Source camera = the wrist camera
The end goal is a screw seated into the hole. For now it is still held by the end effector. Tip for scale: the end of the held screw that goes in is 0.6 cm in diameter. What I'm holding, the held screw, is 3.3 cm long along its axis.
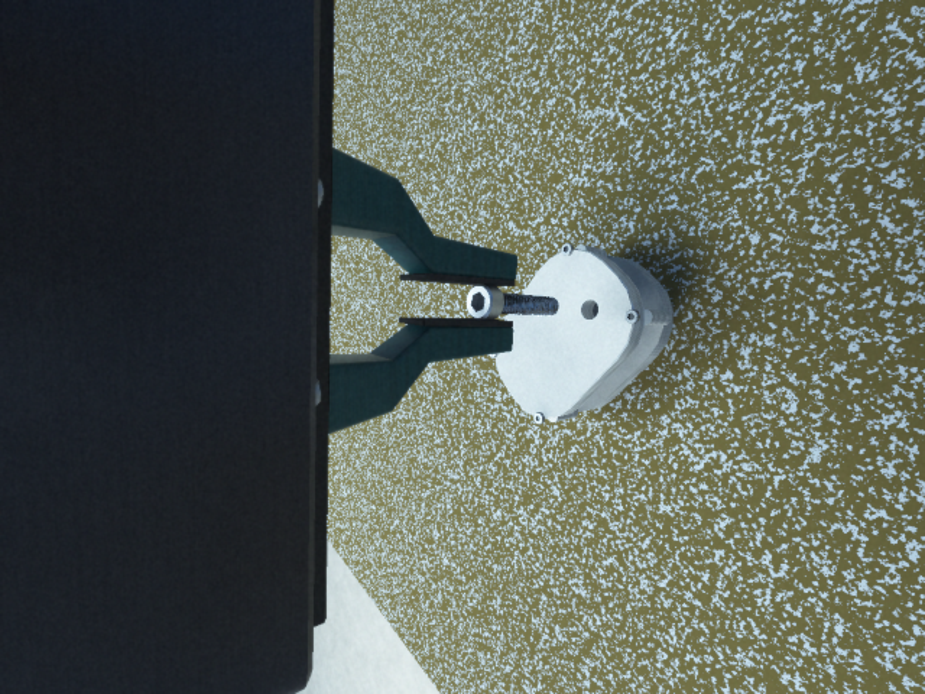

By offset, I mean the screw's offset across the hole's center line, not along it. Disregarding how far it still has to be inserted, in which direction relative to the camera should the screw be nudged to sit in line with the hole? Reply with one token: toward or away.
toward
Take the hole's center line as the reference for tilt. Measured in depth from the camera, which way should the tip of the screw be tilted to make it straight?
Toward the camera
